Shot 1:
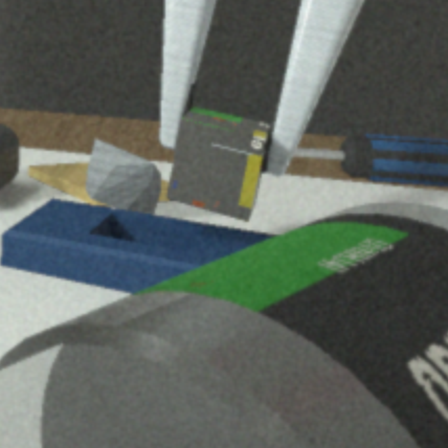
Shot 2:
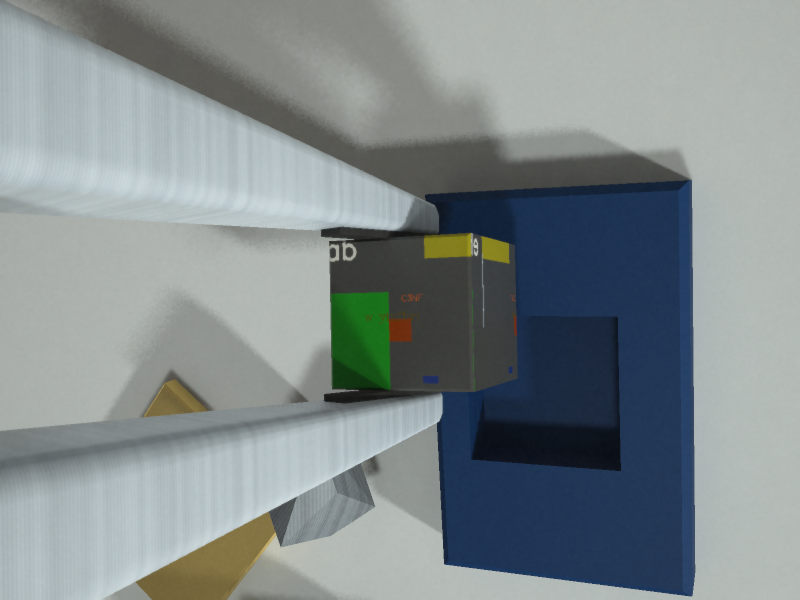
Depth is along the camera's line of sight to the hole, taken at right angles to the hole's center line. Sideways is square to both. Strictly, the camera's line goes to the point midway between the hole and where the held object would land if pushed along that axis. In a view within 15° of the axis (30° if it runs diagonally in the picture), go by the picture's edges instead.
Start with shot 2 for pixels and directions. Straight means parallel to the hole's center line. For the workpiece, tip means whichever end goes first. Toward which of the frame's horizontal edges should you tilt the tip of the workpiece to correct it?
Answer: Toward the top edge

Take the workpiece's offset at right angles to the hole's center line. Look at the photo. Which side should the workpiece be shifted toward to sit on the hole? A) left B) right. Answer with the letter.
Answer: B

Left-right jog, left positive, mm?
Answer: -15 mm

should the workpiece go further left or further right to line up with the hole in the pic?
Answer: further right

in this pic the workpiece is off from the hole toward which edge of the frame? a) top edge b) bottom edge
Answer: a
